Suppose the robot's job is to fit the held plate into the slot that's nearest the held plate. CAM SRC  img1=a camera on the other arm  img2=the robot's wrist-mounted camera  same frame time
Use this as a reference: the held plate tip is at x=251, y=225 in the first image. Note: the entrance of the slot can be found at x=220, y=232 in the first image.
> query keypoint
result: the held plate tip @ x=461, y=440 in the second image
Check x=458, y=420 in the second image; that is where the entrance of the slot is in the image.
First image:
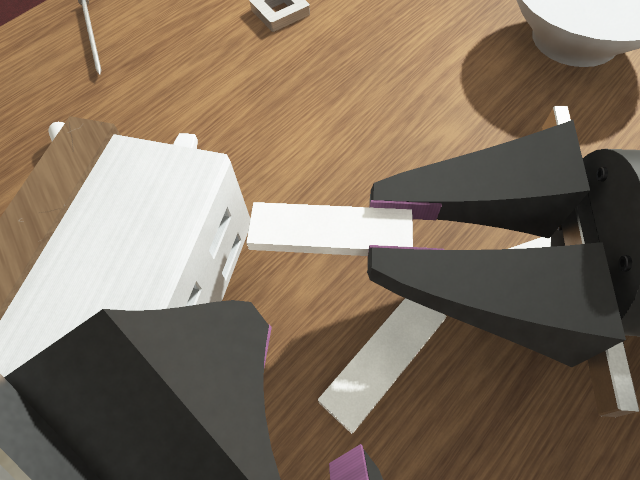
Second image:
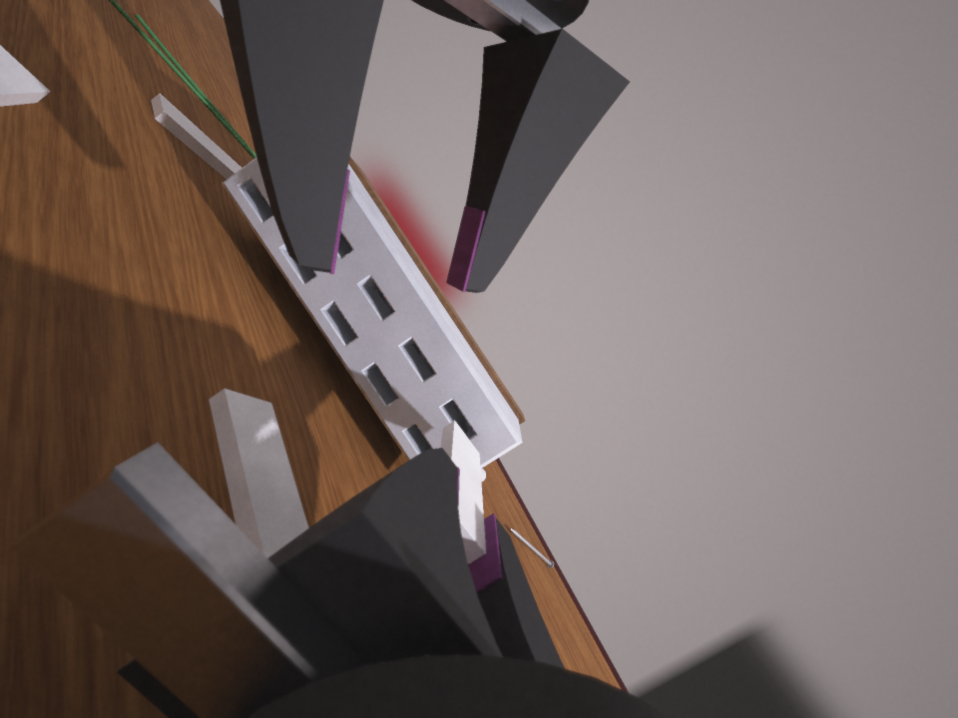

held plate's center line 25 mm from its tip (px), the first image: x=316, y=229
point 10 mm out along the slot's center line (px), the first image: x=245, y=238
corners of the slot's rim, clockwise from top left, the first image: x=227, y=208, x=230, y=217, x=214, y=257, x=210, y=249
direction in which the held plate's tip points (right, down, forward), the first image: [-1.00, -0.05, 0.07]
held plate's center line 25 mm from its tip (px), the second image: x=460, y=470
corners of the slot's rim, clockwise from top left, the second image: x=440, y=407, x=452, y=399, x=475, y=434, x=464, y=442
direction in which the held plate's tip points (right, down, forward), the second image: [-0.03, -0.22, 0.97]
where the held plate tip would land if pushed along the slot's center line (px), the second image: x=463, y=434
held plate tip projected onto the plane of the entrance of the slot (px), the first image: x=227, y=220
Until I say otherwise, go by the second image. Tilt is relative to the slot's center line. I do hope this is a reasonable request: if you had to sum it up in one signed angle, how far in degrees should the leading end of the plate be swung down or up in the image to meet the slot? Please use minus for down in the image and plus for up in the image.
-9°
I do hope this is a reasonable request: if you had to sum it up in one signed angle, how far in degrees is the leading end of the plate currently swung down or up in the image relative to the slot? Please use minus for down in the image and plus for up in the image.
+9°
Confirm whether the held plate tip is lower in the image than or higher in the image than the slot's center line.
lower
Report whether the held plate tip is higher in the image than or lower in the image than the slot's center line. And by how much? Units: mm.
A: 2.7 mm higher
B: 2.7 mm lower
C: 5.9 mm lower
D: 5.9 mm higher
C
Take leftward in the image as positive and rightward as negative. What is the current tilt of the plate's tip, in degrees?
5°
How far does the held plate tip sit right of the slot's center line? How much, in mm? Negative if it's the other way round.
+2.3
